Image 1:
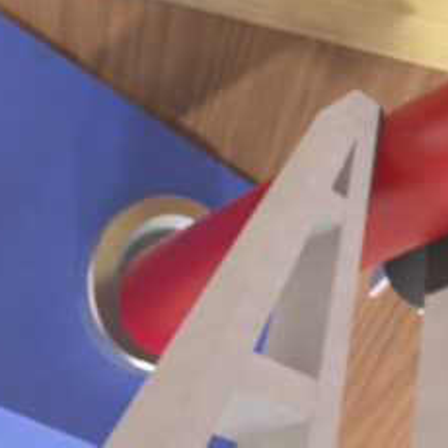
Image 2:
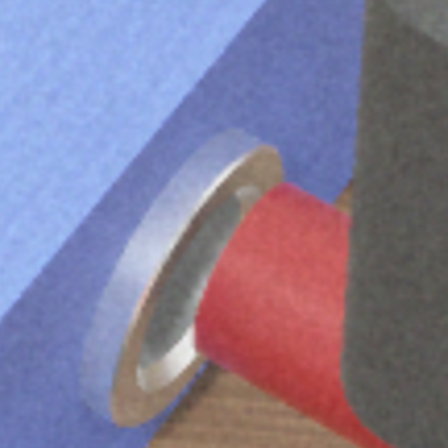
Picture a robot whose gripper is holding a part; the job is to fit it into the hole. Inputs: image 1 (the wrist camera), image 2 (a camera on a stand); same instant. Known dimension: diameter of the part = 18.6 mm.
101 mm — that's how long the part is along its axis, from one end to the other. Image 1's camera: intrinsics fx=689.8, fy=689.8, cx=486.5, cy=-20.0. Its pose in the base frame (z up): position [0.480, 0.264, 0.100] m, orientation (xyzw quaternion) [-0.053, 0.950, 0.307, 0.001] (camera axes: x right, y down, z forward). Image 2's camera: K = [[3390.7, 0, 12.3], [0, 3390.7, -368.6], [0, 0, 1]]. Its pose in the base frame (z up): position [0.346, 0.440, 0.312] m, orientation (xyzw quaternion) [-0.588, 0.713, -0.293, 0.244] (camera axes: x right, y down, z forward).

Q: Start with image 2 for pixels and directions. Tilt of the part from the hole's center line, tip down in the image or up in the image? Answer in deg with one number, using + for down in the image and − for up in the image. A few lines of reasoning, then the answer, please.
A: Tip at (244, 267)
10 mm back along its center line: (333, 318)
If it were straight, that would be at (333, 318)
The difference has a component of 0.0 px up in the image
At about 10.58 px/mm, that's 0.0 / 10.58 = 0.0 mm
Its rear end leans asin(0.0 / 10) = 0° that way
Answer: 0
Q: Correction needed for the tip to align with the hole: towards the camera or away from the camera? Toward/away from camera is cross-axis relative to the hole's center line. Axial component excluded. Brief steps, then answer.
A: Image 2: tip at (244, 267), hole at (201, 288)
Image 1: tip at (170, 296), hole at (174, 276)
Let g be the gap along the axis, d the offset away from image 2's camera, and s the offset downward in image 2
s ≈ -3.8 mm
In image 2 it looks 2.6 mm out along the axis: 0.96 g + 0.28 d = 2.6
In image 1 it looks 2.7 mm across the axis (down is positive): -0.94 d + 0.35 s = 2.7
Solving: g = 4.0 mm, d = -4.3 mm
Answer: Away
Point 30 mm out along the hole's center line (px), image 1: (284, 218)
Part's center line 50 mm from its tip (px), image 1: (379, 190)
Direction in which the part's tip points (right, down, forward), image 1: [-0.79, 0.49, 0.38]
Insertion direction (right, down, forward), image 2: [-0.82, -0.41, 0.41]
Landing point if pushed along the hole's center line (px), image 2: (209, 247)
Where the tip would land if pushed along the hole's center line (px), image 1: (156, 303)
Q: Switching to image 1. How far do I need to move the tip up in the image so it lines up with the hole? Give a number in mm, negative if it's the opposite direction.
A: 2.8
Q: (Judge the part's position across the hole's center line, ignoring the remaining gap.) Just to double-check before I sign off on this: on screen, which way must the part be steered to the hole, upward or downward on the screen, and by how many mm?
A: Upward, 2.8 mm
